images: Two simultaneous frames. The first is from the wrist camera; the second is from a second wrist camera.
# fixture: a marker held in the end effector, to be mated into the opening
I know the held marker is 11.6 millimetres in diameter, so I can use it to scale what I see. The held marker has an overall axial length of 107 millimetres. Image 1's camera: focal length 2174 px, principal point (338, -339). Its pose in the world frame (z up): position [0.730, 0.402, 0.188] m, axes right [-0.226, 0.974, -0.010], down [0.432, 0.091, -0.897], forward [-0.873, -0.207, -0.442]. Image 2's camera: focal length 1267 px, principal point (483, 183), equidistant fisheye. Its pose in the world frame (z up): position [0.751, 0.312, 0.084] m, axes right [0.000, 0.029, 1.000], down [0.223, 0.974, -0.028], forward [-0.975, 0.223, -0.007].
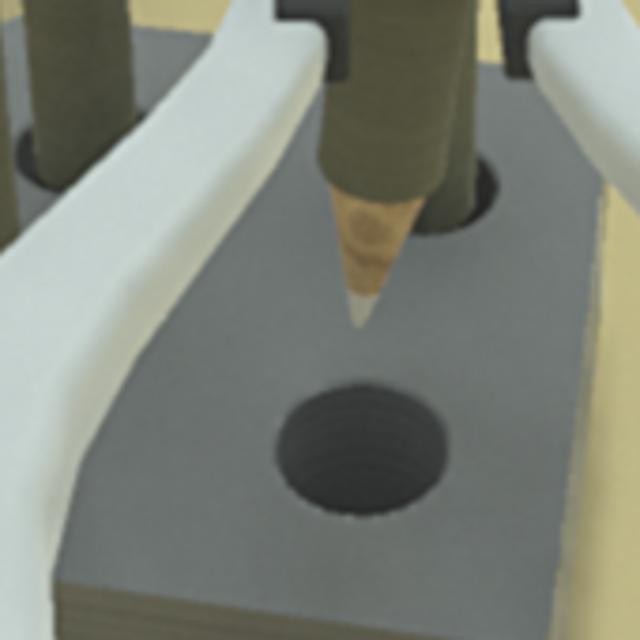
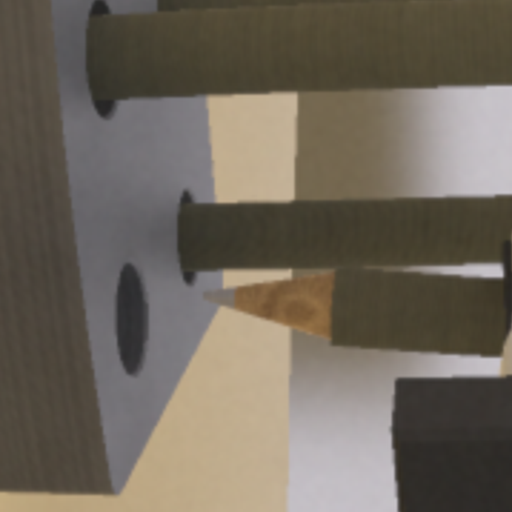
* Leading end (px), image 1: (358, 322)
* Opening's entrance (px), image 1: (361, 444)
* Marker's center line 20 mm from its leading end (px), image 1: (381, 154)
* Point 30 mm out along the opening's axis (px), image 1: (359, 191)
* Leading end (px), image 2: (203, 295)
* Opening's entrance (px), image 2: (132, 318)
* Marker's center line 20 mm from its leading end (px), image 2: (339, 306)
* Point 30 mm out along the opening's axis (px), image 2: (338, 315)
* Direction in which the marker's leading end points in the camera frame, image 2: [-1.00, -0.07, -0.03]
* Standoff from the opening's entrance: 0.0095 m
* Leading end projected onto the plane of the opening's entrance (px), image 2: (141, 296)
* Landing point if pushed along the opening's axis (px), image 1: (359, 397)

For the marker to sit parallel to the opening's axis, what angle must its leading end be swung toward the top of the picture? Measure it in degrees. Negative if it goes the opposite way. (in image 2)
-6

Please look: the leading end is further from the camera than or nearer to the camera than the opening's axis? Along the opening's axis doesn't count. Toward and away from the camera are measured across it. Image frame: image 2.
Further

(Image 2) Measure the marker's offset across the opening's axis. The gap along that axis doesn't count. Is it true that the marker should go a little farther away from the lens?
No

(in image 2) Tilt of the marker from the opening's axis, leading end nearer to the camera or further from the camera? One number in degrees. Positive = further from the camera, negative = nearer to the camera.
-3

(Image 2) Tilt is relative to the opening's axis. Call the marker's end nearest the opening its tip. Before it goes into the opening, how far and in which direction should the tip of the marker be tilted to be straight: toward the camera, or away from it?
3° away from the camera

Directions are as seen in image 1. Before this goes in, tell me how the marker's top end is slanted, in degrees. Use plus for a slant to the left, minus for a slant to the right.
-6°

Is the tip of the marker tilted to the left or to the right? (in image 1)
The tip is tilted to the left.
